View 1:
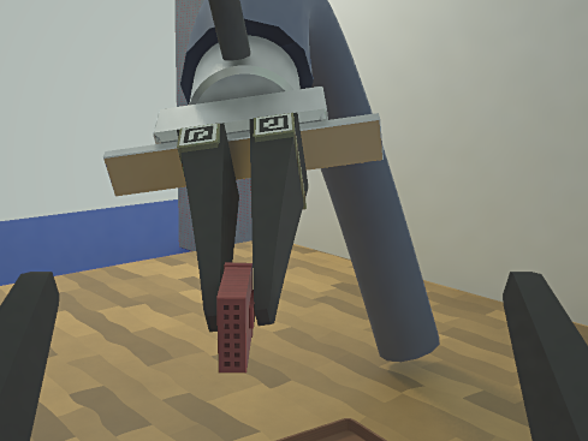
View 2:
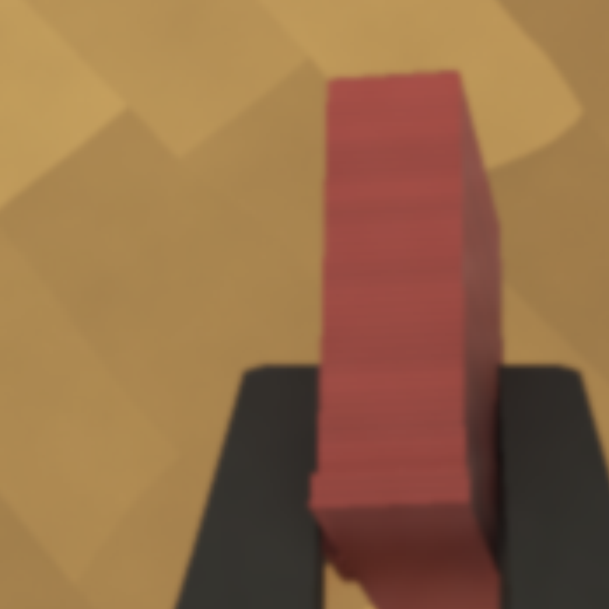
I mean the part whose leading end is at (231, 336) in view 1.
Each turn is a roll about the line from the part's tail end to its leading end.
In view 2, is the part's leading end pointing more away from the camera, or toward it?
Away
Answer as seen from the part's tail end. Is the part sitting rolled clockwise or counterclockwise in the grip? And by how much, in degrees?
Counterclockwise, 8°
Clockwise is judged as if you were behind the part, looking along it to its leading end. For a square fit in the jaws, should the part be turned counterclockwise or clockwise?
Clockwise
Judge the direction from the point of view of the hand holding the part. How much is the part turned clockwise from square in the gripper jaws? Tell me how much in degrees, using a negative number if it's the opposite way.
-8
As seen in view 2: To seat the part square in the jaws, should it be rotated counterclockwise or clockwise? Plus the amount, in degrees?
Clockwise, 8°
